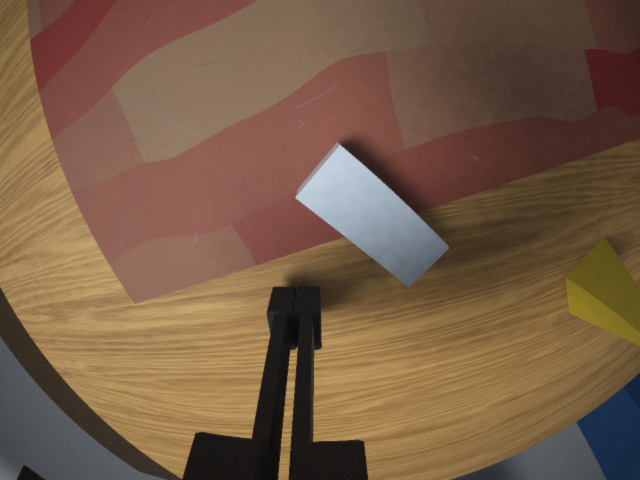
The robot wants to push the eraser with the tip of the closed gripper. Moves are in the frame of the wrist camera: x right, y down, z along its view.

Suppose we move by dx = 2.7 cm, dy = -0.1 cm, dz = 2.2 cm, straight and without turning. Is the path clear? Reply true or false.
false

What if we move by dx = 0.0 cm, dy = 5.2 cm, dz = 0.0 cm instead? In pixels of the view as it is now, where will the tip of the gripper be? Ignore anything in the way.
(300, 414)
